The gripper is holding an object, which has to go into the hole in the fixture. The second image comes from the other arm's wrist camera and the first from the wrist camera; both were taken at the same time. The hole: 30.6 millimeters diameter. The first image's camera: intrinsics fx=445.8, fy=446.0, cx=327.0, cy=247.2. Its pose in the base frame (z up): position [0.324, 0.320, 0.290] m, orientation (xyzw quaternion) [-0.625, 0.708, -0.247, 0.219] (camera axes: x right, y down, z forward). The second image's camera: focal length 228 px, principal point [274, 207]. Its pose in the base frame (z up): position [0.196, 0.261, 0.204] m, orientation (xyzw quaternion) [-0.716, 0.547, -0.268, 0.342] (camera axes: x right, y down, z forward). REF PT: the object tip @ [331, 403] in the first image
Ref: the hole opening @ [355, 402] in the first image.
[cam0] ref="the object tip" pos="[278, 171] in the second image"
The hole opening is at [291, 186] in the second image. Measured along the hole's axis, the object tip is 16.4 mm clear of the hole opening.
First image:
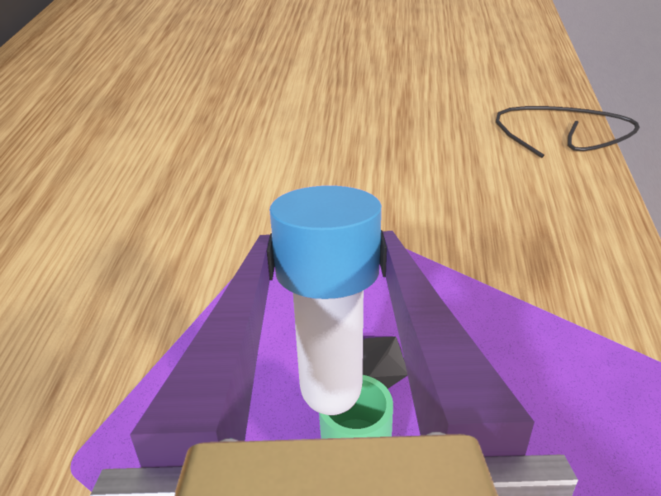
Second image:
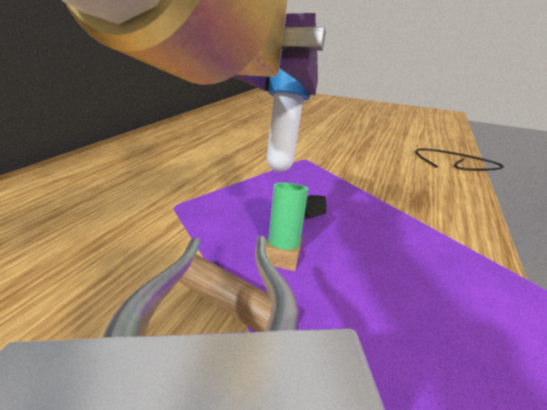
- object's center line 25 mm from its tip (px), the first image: [330, 361]
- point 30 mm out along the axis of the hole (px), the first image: [354, 358]
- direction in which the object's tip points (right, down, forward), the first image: [0.03, 0.88, 0.47]
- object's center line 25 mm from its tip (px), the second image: [281, 146]
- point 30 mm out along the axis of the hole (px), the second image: [294, 158]
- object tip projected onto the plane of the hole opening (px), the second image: [276, 187]
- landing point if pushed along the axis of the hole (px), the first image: [332, 427]

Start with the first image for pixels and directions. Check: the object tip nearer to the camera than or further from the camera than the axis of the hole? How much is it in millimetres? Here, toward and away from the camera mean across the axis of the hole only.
14.0 mm nearer

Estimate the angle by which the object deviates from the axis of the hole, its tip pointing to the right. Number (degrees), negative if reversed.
-1

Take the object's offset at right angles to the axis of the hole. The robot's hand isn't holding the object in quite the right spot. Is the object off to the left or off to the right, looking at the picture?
It's off to the left.

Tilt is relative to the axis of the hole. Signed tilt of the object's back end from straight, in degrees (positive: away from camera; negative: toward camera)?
+3°

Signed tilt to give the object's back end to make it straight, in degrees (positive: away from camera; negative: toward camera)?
-3°
